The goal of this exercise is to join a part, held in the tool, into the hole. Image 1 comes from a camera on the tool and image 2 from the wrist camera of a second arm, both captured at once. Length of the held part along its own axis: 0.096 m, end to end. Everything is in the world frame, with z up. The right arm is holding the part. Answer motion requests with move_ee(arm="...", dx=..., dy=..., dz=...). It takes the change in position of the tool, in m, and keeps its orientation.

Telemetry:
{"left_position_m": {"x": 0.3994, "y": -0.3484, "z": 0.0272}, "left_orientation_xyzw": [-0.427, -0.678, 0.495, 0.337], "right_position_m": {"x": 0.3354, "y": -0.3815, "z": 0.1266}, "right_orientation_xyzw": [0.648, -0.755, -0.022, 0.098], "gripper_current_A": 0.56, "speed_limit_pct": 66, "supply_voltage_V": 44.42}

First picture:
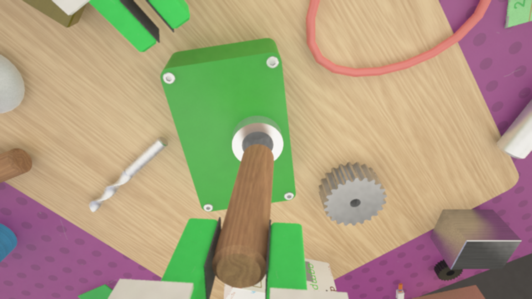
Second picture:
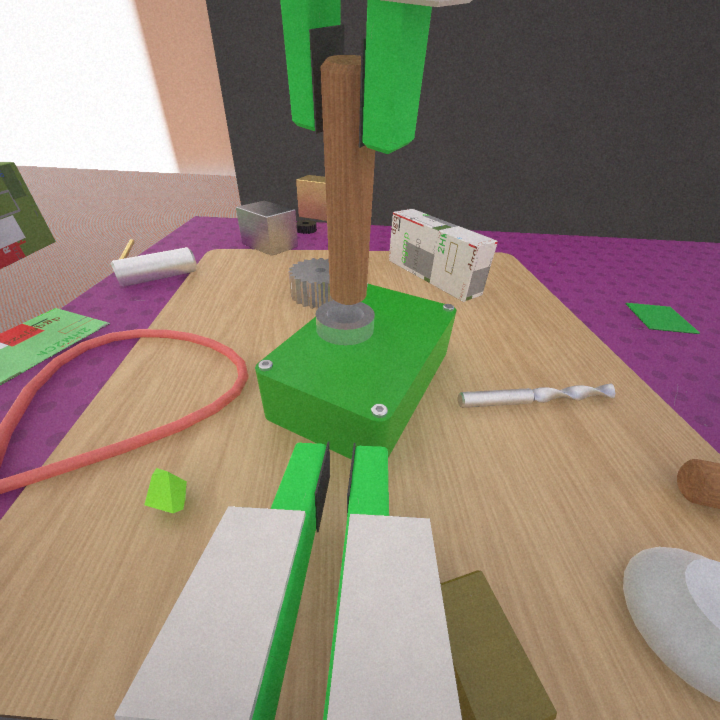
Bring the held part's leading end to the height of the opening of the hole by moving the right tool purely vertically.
move_ee(arm="right", dx=0.0000, dy=0.0000, dz=-0.0100)
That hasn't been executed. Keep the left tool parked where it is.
move_ee(arm="left", dx=0.0000, dy=0.0000, dz=0.0000)
